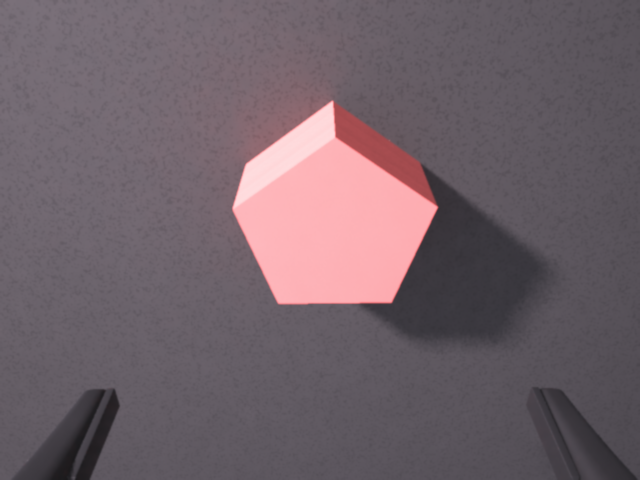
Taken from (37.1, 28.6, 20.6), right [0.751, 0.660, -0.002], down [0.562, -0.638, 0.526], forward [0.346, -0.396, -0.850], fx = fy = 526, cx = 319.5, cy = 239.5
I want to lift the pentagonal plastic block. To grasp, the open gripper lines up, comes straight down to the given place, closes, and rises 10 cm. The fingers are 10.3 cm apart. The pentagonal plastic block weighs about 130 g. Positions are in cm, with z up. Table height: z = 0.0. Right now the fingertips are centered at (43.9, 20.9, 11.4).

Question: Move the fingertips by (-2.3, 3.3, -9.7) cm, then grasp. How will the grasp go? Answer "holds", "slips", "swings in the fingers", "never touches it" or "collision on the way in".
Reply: slips

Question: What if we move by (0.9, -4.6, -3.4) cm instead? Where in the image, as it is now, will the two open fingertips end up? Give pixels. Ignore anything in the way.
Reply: (105, 401) and (402, 401)

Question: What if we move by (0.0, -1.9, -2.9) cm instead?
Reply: (116, 357) and (446, 356)

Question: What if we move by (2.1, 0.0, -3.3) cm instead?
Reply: (209, 345) and (533, 344)

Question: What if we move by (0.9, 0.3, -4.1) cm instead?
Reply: (190, 304) and (511, 303)

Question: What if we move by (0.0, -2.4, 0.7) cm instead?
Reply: (61, 467) and (460, 466)

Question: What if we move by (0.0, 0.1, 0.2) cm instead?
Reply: (117, 401) and (535, 400)
